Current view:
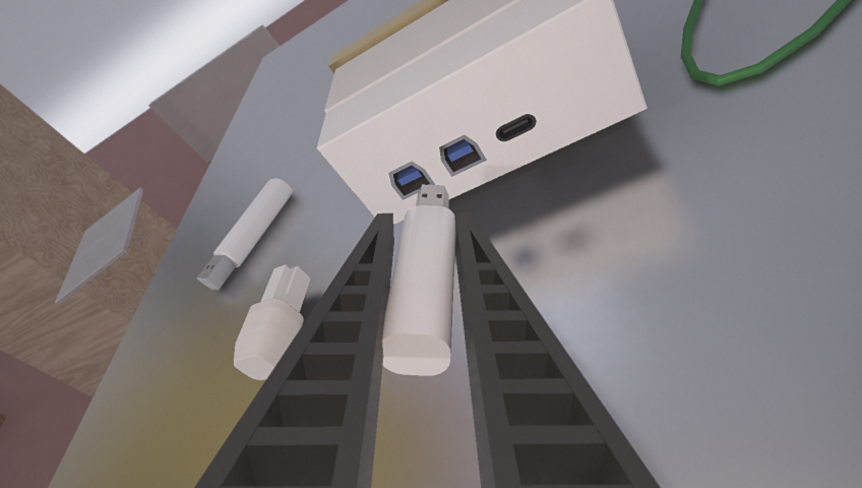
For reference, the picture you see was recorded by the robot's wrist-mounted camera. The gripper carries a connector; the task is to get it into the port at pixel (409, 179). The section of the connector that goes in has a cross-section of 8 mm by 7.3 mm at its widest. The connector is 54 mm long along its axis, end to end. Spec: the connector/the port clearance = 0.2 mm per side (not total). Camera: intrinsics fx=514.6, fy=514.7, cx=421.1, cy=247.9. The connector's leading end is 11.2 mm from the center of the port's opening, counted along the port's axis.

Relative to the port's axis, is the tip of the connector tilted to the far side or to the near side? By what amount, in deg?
far side, 8°
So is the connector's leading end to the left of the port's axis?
no
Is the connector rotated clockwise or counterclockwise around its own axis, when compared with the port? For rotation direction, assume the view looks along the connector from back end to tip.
clockwise
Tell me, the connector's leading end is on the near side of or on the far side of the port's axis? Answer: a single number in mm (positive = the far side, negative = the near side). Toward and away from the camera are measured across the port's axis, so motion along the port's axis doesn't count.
-3
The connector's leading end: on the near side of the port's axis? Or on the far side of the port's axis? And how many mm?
near side, 3 mm
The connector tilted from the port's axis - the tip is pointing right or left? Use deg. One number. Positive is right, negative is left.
4
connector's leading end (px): (433, 197)
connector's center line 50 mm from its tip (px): (416, 340)
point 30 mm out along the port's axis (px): (407, 256)
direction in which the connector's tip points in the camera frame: [0.08, -0.58, 0.81]
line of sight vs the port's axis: 36°
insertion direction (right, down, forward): [0.00, -0.68, 0.73]
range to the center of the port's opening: 14.1 cm
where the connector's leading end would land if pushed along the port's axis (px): (432, 171)
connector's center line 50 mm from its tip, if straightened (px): (437, 365)
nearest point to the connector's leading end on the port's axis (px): (408, 205)
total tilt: 9°
